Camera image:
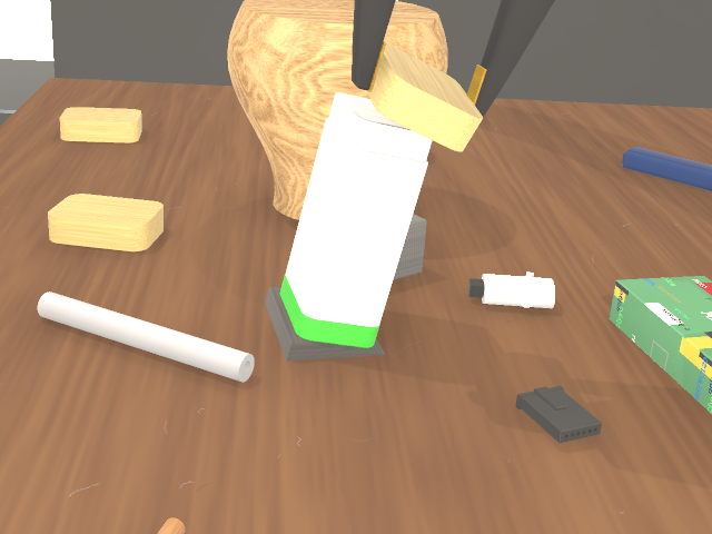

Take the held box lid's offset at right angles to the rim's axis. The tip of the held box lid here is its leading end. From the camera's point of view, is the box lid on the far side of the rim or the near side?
The near side
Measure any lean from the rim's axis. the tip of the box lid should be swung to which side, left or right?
right
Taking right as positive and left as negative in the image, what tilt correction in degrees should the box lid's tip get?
14°
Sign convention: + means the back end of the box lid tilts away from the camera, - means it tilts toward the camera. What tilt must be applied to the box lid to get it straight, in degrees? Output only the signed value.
+3
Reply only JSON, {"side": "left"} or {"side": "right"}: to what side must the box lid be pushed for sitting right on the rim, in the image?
{"side": "left"}
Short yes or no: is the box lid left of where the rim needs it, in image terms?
No
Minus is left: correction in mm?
-9 mm
